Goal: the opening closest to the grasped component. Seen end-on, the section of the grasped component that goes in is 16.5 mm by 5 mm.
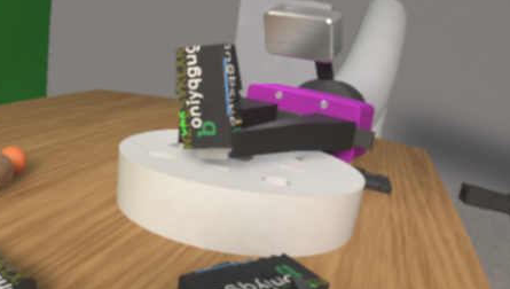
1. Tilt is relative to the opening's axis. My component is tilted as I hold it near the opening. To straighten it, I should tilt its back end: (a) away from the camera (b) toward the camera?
b
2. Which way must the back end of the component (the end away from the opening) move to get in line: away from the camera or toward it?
Toward it
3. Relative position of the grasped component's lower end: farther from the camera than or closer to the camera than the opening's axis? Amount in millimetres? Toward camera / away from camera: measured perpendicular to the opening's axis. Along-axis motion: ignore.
Unclear from this view: probably between 11.0 mm closer and 1.0 mm closer. A closer look or another angle would help.
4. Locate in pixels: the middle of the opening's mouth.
(217, 166)
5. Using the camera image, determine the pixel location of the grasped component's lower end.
(214, 158)
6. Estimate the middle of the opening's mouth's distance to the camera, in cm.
23.9 cm
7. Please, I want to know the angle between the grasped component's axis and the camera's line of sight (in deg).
81 degrees
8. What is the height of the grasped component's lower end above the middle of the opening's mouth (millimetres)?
5.8 mm
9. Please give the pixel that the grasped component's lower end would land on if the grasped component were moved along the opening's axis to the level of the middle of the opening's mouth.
(212, 169)
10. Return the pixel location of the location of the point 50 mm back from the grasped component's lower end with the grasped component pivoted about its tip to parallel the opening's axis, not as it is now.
(226, 57)
